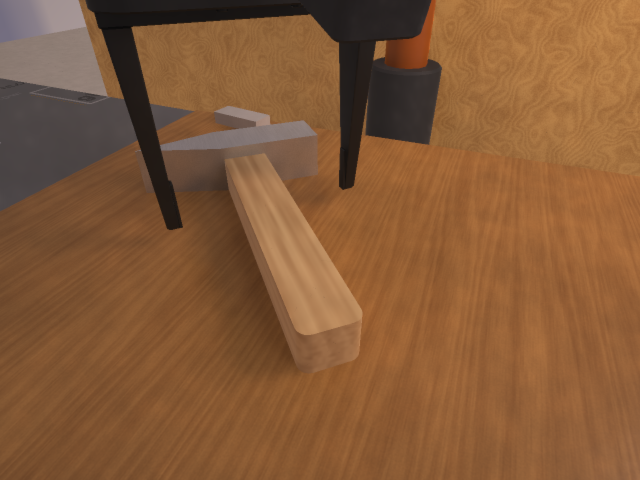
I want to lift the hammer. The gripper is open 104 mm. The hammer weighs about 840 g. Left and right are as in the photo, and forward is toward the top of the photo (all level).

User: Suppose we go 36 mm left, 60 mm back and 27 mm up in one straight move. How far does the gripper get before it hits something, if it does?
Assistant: All the way
